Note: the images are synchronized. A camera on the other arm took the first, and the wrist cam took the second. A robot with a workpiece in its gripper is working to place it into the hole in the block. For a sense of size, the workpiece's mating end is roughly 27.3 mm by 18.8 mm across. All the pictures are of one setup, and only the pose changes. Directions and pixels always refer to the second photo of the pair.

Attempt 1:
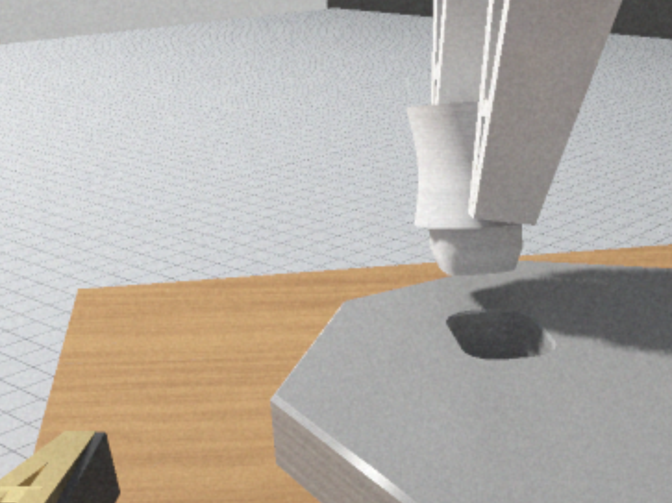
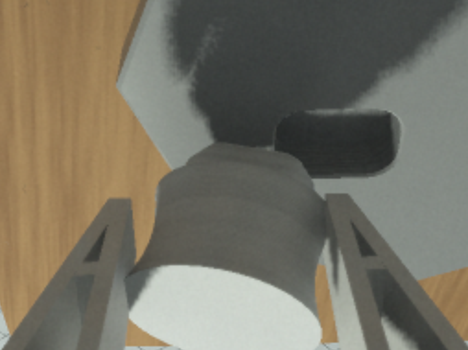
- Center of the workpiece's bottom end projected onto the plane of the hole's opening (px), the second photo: x=250, y=148

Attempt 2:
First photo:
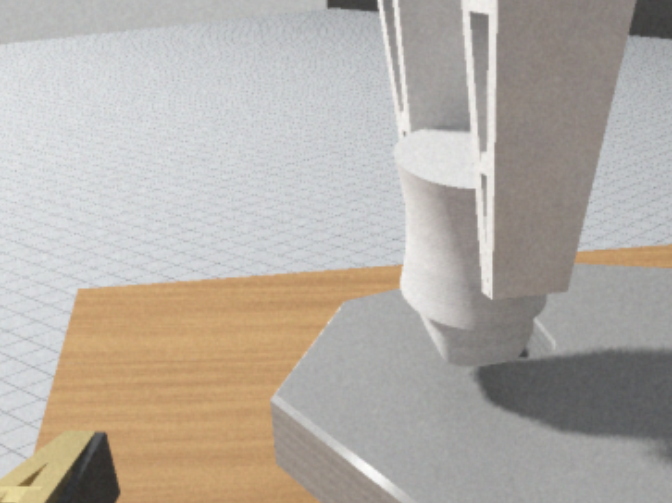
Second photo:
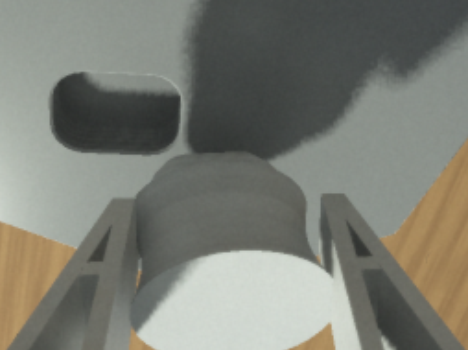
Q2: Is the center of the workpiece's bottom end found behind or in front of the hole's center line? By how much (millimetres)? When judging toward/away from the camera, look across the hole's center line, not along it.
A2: 11 mm behind
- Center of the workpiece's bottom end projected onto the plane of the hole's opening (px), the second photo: x=210, y=161

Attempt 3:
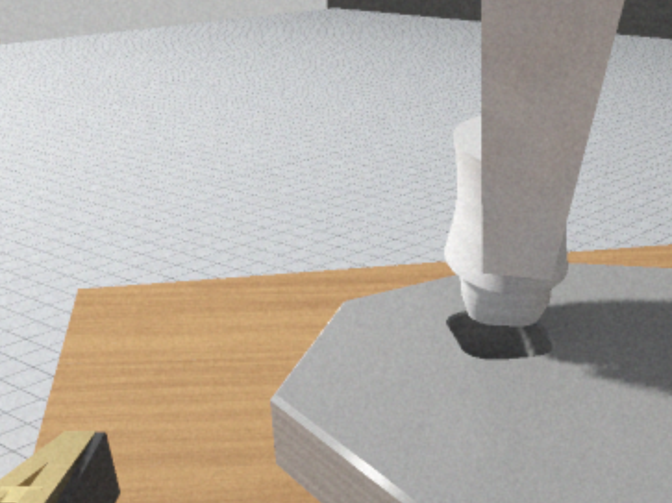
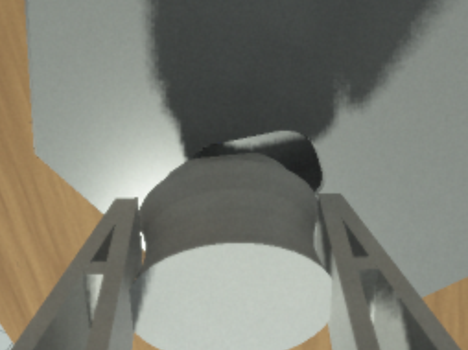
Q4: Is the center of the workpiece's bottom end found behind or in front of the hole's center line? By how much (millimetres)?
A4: 0 mm
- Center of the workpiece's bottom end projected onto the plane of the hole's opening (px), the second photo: x=229, y=172

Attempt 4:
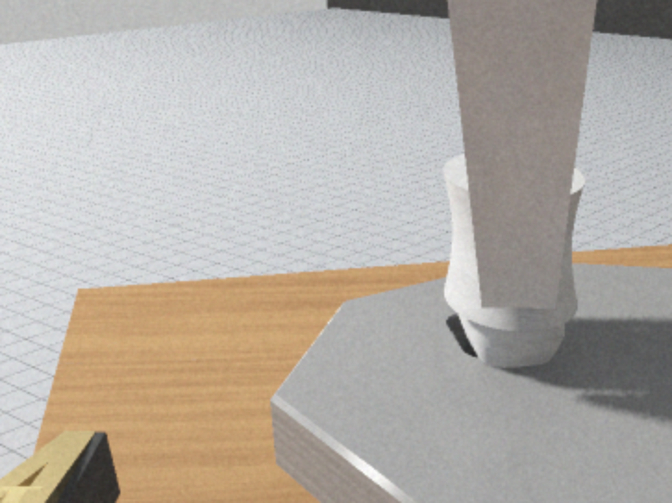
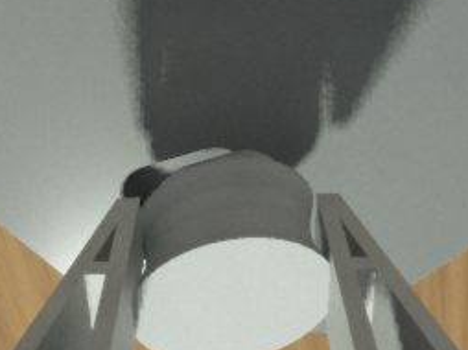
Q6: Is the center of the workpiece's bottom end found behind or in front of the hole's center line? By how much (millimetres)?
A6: 2 mm in front
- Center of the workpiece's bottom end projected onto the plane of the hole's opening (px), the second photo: x=222, y=185

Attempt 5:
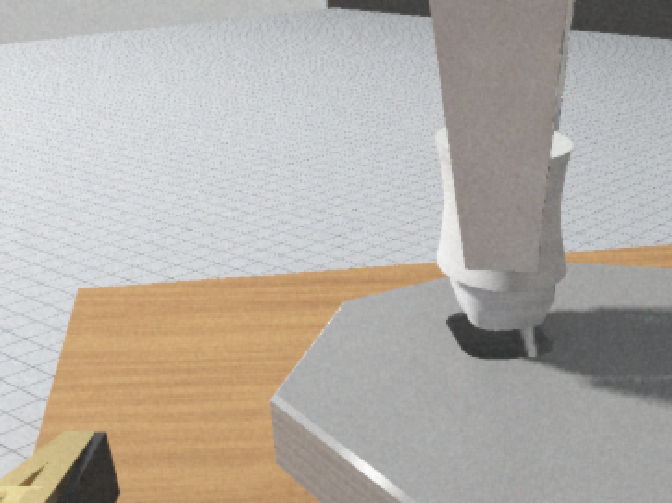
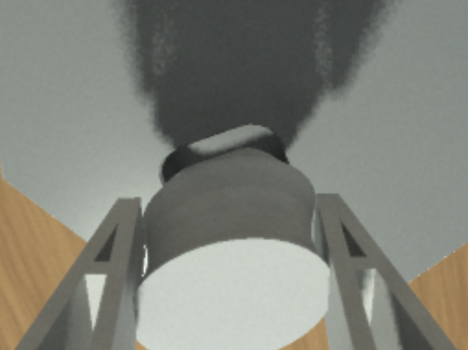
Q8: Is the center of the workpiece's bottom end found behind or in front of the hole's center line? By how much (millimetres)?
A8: 0 mm
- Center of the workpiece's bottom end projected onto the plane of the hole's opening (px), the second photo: x=226, y=173
